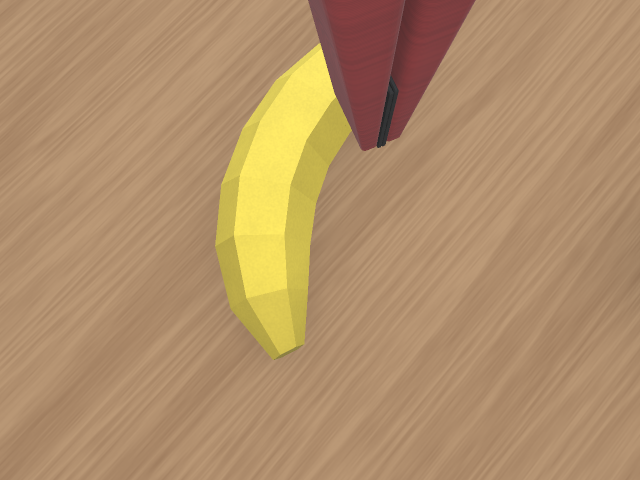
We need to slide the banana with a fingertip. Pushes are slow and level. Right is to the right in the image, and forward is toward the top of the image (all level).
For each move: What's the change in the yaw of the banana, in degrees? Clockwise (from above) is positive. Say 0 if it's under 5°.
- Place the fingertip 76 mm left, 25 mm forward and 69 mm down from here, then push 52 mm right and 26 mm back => -24
